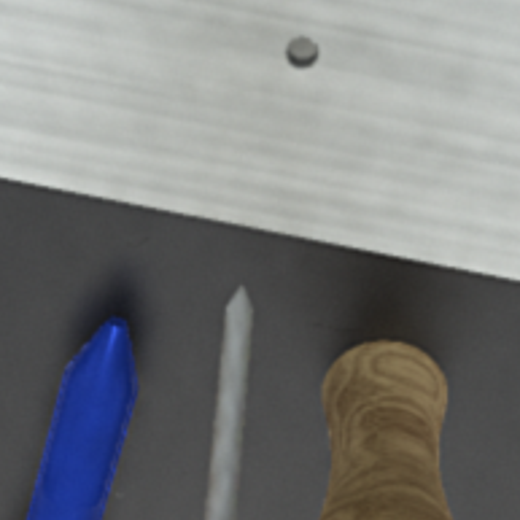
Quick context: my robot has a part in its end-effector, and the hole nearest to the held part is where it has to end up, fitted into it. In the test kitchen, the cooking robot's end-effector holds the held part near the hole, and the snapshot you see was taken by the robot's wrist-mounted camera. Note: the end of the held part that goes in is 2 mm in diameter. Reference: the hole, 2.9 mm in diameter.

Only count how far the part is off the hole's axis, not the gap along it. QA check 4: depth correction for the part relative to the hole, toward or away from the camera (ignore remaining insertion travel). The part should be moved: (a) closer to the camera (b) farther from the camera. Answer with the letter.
a
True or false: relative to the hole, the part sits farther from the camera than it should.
True
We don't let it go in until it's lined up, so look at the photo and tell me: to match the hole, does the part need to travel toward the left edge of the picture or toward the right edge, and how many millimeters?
Toward the right edge, 2.7 mm
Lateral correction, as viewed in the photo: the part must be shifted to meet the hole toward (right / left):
Right
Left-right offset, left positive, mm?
2.7 mm
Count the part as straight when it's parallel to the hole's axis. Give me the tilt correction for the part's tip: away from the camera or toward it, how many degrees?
Away from the camera, 8.9°
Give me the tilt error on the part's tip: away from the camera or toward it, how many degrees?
Toward the camera, 8.9°
